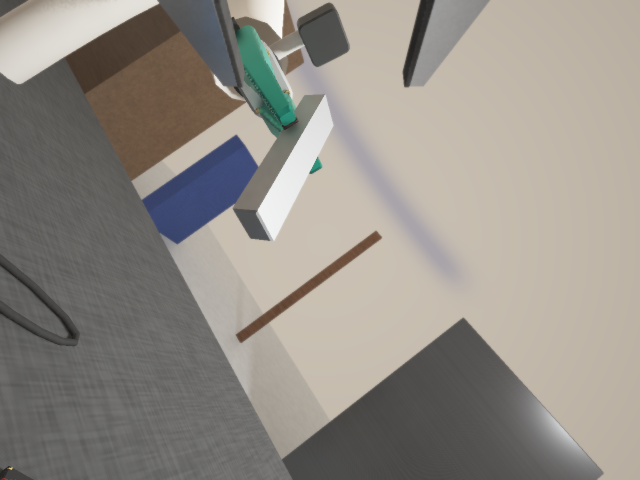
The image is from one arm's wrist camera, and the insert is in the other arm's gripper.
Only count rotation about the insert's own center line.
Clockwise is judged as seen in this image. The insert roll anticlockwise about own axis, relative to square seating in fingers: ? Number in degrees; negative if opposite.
-11

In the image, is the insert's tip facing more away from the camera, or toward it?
Toward
